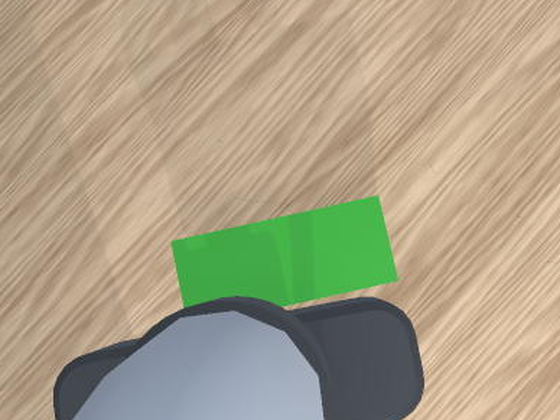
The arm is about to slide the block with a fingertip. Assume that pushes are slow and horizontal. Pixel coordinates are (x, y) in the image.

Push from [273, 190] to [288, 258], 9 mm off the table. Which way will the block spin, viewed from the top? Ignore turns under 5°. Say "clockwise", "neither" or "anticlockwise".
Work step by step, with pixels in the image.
In the image, it goes mostly down.
The center of mass is at [287, 261].
The push's line passes through the center of mass.
Pushing down, through the center of mass, slides it with almost no turn.
Answer: neither
